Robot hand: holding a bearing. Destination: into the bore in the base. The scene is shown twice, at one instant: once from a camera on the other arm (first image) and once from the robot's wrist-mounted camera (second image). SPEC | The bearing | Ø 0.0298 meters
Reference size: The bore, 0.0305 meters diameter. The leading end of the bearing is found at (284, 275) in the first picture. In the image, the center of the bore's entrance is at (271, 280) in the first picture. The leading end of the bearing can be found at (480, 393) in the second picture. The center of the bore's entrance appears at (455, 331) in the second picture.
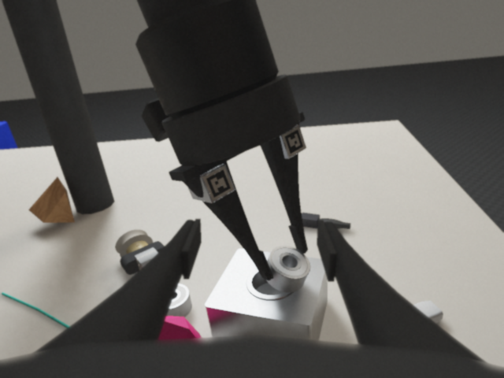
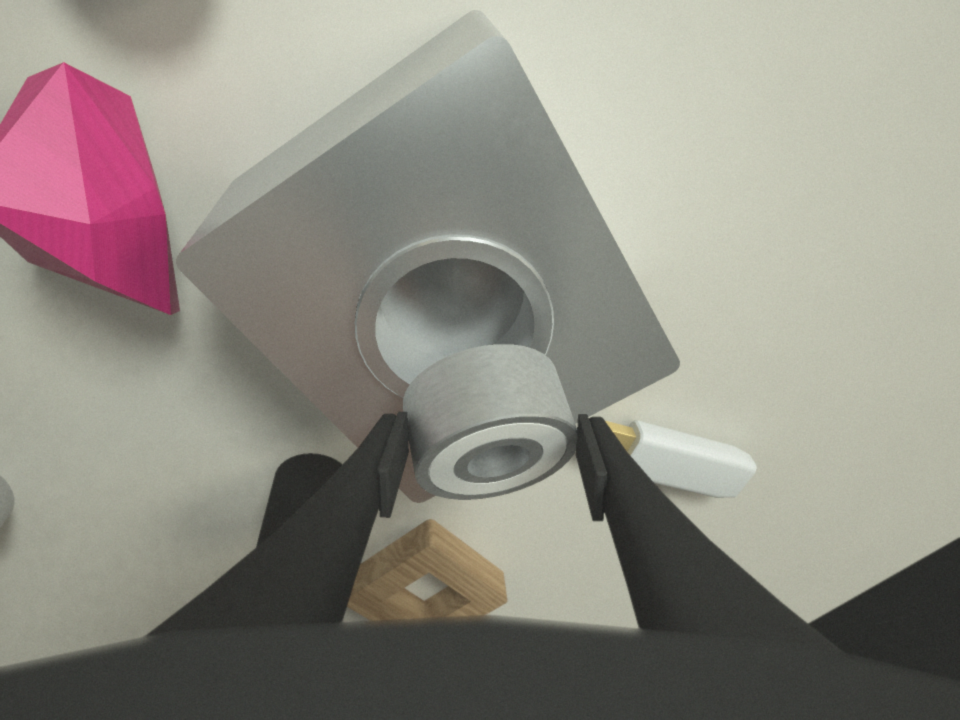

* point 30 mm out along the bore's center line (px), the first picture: (268, 247)
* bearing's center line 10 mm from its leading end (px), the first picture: (288, 265)
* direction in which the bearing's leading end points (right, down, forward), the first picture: [-0.23, 0.77, 0.59]
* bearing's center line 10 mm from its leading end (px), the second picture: (492, 439)
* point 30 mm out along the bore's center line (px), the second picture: (465, 431)
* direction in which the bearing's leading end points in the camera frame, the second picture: [-0.22, -0.79, 0.58]
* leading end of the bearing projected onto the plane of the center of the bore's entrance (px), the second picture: (477, 370)
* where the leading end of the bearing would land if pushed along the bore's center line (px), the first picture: (284, 283)
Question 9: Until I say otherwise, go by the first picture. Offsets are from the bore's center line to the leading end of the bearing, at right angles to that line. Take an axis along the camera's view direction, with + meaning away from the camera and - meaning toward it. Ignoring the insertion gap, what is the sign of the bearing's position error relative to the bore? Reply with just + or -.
-
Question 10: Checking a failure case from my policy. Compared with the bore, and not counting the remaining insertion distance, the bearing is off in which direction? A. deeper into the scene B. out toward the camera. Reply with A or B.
B
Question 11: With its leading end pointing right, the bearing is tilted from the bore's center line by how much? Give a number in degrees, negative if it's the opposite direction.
-19
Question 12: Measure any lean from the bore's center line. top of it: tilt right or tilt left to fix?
left
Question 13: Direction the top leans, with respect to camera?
Toward the camera.
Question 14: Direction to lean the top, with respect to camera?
Away from the camera.
